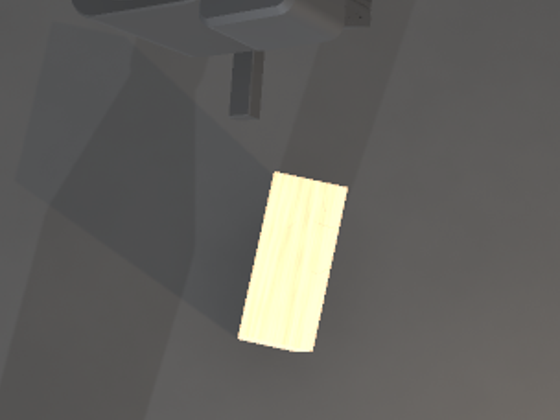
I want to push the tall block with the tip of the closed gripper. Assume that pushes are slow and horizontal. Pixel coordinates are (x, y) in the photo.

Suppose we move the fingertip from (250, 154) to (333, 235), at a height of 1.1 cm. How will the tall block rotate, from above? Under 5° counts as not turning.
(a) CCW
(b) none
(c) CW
c
